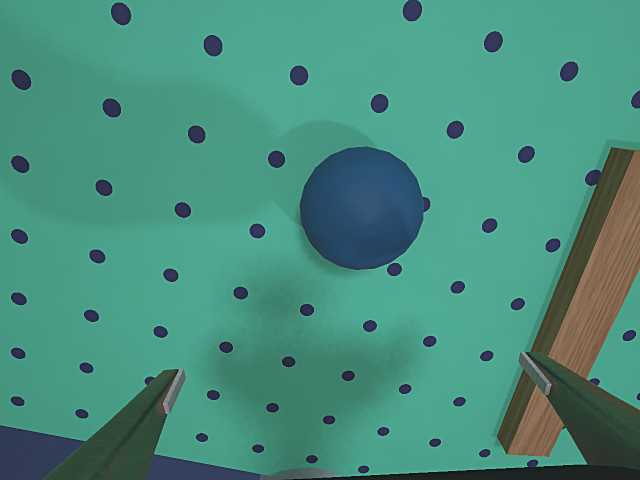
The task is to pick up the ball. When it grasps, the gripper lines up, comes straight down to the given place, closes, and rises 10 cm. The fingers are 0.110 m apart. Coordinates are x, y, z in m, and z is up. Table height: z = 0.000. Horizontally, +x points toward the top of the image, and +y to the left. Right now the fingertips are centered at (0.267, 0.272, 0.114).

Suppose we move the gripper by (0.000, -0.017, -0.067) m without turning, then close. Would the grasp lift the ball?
No
